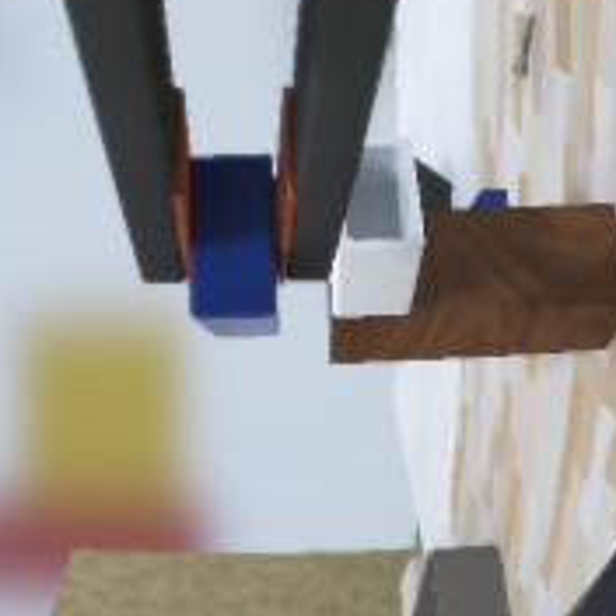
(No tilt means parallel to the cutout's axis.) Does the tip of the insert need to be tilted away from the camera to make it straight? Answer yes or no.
no

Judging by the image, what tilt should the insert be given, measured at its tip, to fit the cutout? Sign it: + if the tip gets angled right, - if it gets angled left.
2°

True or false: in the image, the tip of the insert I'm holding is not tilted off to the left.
False

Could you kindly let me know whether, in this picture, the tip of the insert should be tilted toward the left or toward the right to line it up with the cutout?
The tip should be tilted toward the right.

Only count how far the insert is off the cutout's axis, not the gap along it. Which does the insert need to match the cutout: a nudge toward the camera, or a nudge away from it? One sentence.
It needs a nudge away from the camera.

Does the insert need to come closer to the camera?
No.

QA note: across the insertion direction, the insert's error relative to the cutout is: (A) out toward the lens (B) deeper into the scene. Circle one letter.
A

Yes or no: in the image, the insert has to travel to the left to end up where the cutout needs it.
No

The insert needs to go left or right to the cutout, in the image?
Right
